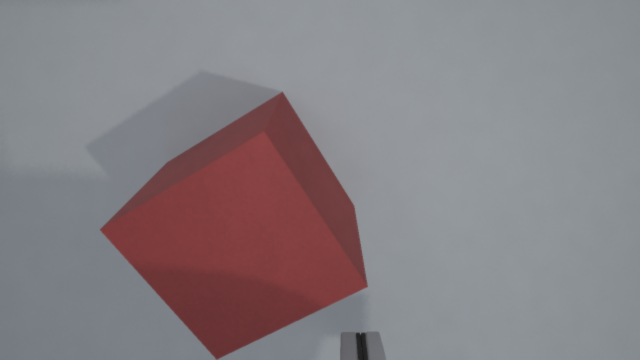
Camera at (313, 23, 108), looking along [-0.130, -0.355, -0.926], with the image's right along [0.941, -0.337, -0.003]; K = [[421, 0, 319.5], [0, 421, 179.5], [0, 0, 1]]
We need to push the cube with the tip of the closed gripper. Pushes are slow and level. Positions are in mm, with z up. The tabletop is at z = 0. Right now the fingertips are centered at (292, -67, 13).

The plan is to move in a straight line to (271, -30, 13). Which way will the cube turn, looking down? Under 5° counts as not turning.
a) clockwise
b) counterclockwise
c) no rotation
a

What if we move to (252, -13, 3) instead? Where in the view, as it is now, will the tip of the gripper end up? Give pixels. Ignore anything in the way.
(159, 217)
